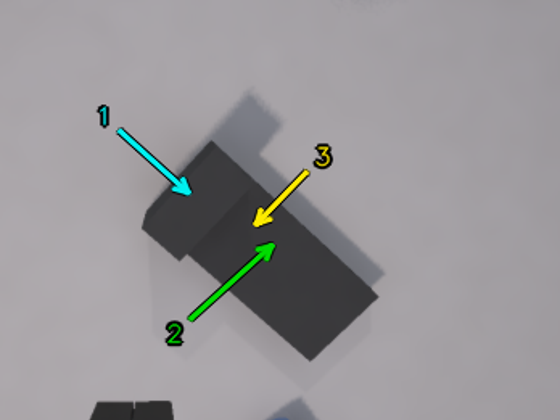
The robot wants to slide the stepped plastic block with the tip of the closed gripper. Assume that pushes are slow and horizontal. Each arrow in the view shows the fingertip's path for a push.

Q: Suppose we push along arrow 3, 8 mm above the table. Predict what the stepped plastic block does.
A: It slides along with almost no turn.
